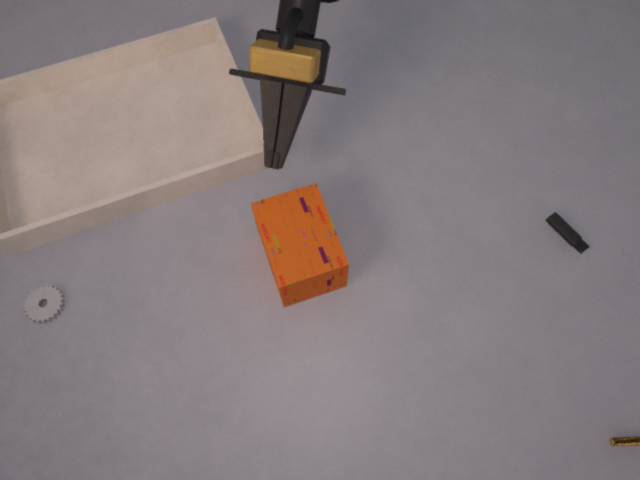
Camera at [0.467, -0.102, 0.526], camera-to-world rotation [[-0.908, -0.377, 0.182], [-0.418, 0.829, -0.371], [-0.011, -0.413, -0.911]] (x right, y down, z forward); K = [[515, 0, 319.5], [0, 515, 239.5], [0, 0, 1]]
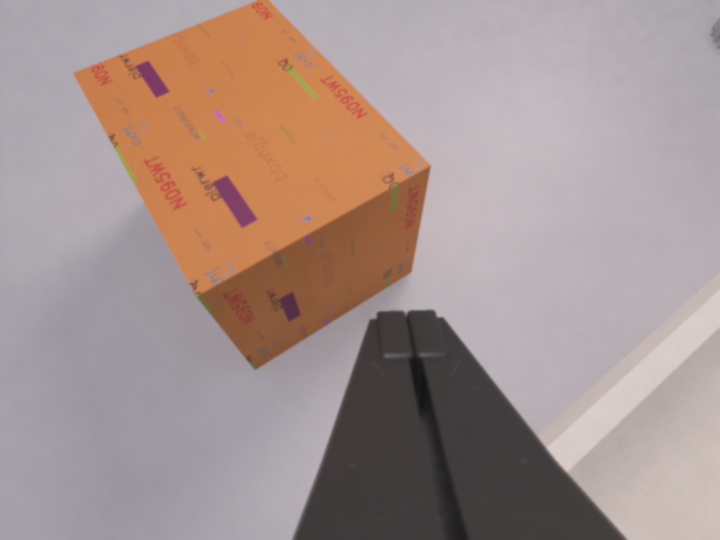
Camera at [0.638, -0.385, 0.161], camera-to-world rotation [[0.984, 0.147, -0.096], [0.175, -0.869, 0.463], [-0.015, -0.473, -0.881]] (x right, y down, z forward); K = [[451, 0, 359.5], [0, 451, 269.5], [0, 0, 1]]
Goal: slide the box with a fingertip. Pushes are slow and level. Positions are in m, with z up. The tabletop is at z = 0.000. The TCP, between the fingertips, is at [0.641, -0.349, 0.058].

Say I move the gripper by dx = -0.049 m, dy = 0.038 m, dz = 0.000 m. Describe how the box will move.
It slides, and turns clockwise by about 10° (seen from above).

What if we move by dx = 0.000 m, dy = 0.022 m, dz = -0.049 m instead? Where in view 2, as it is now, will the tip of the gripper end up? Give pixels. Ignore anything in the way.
[403, 328]

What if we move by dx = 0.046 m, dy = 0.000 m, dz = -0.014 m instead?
[578, 388]

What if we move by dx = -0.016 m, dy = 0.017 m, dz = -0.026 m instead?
[356, 309]

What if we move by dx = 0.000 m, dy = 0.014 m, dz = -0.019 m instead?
[406, 317]
